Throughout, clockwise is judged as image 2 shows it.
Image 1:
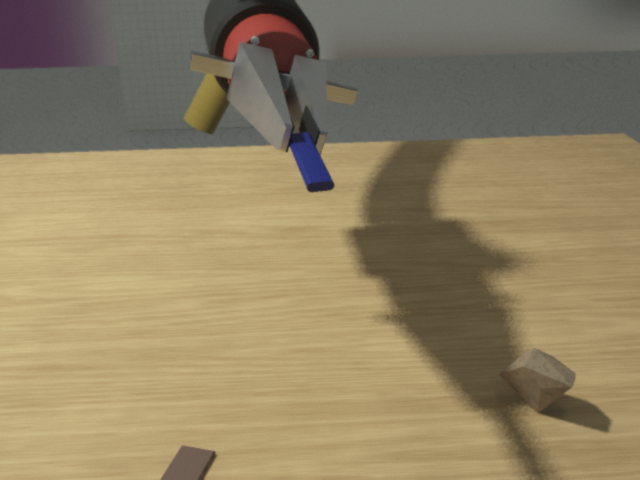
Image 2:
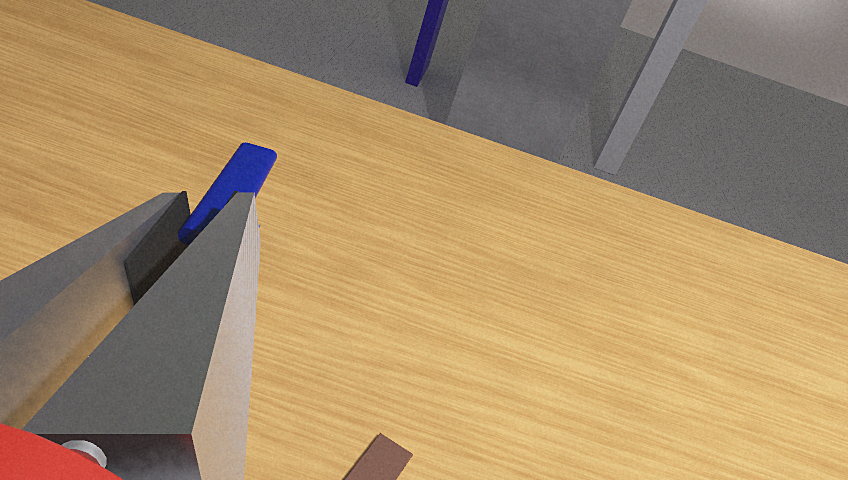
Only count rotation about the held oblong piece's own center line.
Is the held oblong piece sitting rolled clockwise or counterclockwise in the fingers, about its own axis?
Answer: clockwise
